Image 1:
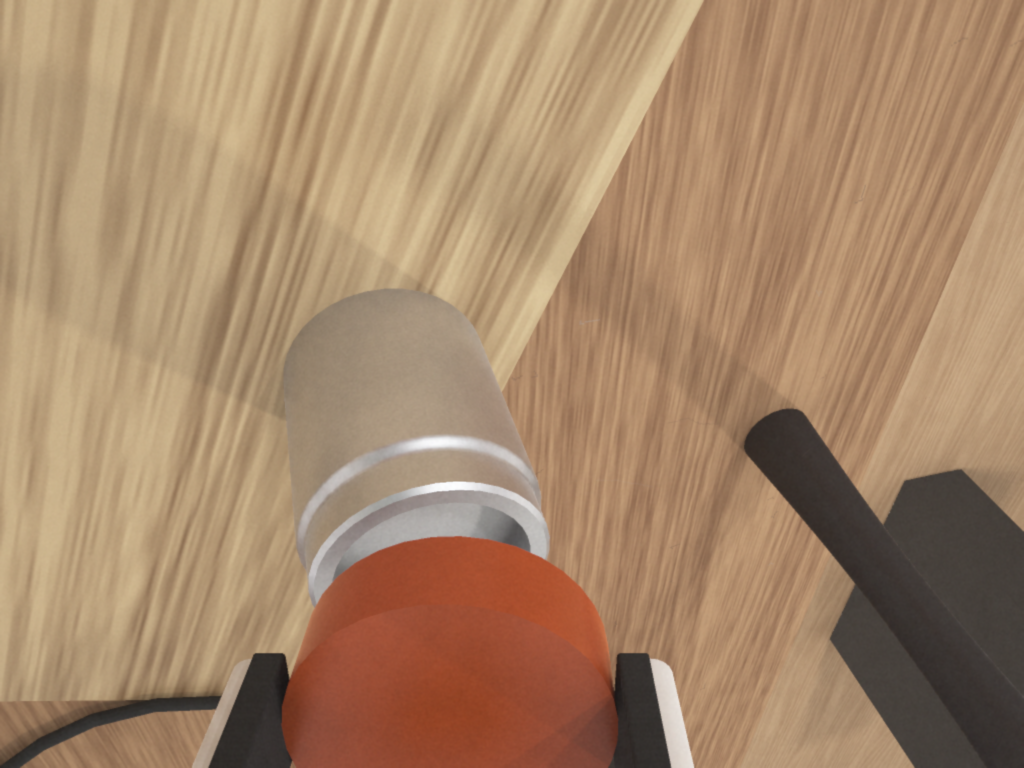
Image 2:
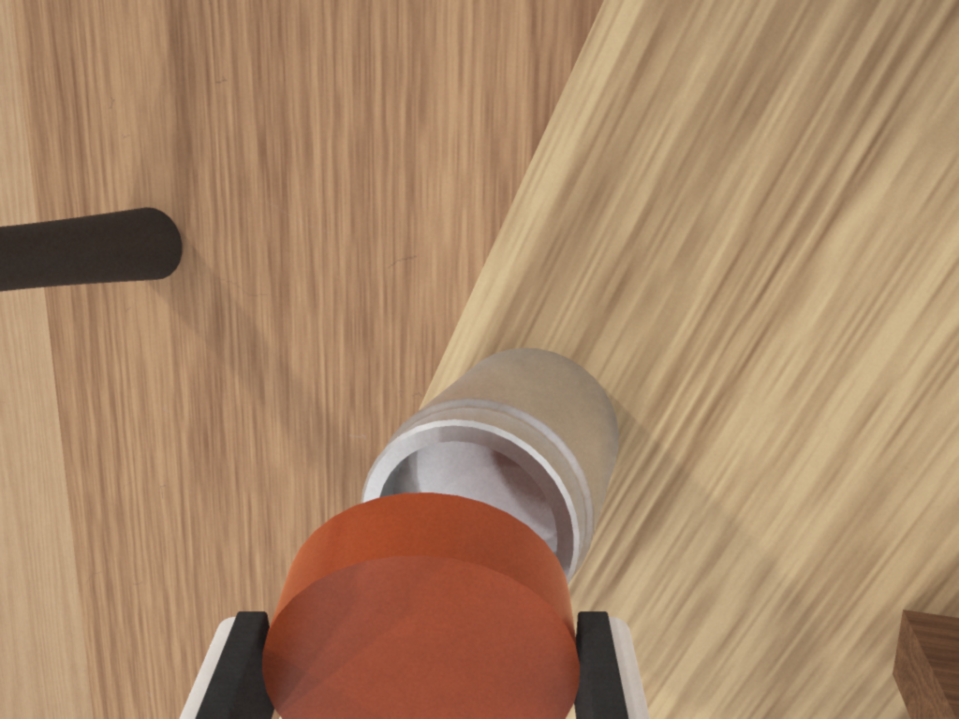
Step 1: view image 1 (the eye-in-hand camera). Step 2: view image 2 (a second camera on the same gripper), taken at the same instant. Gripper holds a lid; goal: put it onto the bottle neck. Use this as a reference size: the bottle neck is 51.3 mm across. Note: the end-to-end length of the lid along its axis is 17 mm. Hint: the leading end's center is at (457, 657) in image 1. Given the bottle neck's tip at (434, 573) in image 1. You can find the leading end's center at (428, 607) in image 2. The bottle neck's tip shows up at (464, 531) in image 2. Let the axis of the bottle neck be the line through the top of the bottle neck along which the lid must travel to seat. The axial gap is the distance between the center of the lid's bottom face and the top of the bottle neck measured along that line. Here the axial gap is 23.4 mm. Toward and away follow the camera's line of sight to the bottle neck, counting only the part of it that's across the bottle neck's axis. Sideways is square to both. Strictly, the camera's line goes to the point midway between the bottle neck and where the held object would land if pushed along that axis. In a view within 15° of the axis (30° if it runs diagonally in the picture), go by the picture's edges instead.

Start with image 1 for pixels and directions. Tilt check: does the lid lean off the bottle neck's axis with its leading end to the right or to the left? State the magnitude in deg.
right, 14°
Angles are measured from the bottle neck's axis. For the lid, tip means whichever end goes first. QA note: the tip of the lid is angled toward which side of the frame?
Right
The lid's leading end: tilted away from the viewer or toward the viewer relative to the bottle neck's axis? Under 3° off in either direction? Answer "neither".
away
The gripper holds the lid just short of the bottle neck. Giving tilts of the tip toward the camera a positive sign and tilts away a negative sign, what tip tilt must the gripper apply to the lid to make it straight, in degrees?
+15°
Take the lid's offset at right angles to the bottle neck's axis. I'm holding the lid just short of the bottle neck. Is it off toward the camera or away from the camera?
It's off toward the camera.
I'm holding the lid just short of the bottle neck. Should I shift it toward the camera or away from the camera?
I should shift it away from the camera.
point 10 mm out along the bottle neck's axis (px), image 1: (444, 613)
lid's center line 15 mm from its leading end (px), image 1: (451, 724)
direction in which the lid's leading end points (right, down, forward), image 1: [0.00, -0.44, 0.90]
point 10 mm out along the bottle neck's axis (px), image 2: (450, 551)
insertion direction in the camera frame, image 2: [0.27, -0.22, 0.94]
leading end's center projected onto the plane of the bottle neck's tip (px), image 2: (463, 551)
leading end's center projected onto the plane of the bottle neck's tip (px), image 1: (433, 558)
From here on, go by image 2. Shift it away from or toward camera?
Toward
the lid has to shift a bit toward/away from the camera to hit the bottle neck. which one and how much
toward, 4.4 mm
